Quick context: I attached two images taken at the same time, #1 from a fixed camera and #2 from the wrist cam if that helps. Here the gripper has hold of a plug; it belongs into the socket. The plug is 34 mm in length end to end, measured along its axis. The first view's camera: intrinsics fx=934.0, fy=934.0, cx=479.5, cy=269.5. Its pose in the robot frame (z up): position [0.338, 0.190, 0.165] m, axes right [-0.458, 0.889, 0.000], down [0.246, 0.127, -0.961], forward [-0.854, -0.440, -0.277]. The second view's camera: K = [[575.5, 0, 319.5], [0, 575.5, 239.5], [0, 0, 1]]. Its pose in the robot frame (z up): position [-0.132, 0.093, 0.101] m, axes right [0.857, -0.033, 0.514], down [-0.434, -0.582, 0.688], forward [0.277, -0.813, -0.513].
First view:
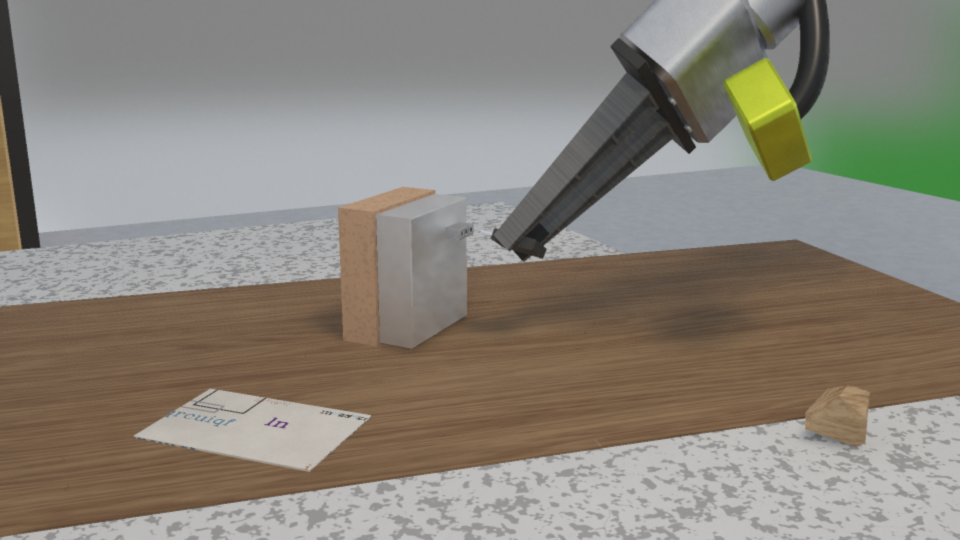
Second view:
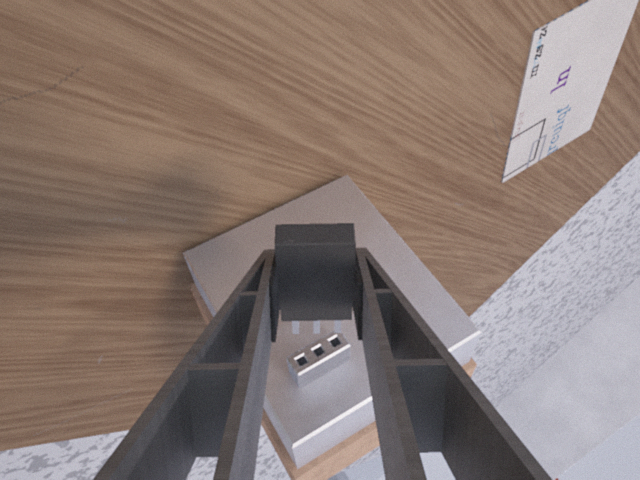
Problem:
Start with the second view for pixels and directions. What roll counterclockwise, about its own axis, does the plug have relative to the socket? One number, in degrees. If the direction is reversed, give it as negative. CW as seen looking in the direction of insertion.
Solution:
-29.7

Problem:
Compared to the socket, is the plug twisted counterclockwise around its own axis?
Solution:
No

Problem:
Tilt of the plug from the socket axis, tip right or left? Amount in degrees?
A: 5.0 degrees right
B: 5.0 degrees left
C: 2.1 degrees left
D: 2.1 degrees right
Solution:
C

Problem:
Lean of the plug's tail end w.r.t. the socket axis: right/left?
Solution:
Right

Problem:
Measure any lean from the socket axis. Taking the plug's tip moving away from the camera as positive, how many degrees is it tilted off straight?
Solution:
-8.2°

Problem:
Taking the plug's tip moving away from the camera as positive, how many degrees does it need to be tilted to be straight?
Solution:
8.2°
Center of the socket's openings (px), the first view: (466, 231)
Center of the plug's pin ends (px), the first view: (485, 234)
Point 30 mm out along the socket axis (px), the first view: (516, 238)
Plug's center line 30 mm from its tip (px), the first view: (533, 247)
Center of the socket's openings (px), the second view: (318, 350)
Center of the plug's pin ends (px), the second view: (316, 330)
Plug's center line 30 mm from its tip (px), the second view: (315, 246)
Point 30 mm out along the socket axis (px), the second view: (313, 292)
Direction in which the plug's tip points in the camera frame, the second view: [0.01, 0.69, 0.72]
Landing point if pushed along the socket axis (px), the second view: (318, 350)
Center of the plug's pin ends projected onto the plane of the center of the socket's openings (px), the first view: (467, 231)

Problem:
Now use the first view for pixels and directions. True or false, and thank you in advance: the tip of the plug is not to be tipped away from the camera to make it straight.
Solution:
True

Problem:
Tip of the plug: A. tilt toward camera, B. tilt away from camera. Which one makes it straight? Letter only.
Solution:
A
